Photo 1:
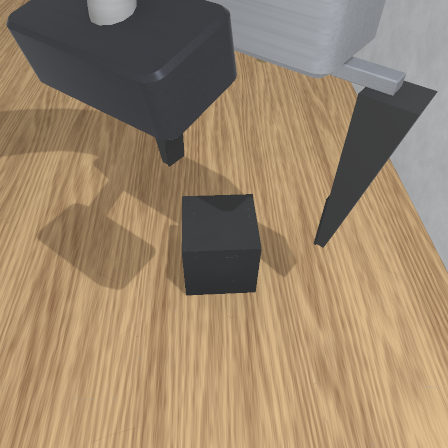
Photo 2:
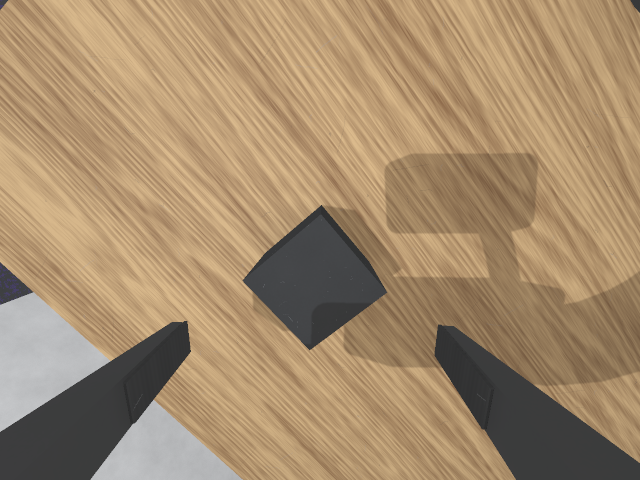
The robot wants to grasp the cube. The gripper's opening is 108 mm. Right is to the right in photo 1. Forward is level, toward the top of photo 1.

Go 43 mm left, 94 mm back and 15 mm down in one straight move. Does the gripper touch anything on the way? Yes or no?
No
